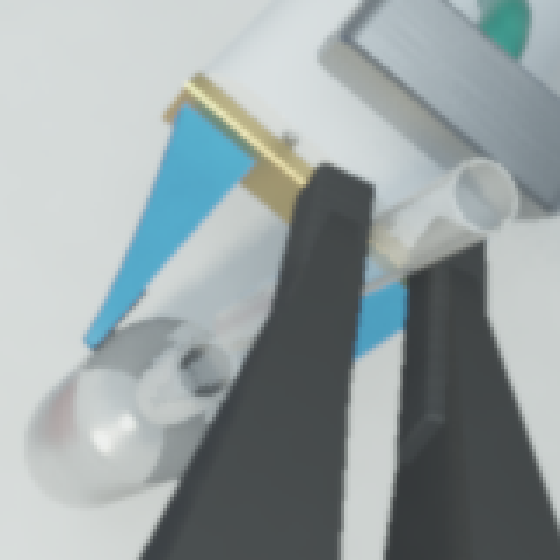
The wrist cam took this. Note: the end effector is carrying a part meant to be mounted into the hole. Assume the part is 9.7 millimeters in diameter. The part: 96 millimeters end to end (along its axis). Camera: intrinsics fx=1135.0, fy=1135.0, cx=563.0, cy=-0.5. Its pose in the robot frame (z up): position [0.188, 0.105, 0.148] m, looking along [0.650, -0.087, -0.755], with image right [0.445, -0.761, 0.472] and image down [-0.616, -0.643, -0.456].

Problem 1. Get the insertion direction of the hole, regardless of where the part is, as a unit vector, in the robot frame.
[0.01, 0.06, -1.00]
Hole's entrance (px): [205, 370]
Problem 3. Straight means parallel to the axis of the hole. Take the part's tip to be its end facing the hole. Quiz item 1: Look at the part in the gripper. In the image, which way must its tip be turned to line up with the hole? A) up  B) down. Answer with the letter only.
B
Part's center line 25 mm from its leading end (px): [286, 300]
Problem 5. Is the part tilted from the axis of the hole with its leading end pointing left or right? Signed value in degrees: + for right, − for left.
-1.4
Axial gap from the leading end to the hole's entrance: 30 mm
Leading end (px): [240, 325]
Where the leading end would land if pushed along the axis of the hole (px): [196, 354]
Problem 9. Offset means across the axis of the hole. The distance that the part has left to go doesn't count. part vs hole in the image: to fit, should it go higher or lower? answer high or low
low
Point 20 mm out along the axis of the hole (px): [233, 352]
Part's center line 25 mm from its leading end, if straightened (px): [283, 296]
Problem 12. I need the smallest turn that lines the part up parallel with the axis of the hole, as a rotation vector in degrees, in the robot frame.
[-2, 1, 0]
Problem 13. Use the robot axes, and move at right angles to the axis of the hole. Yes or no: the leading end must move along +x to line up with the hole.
No
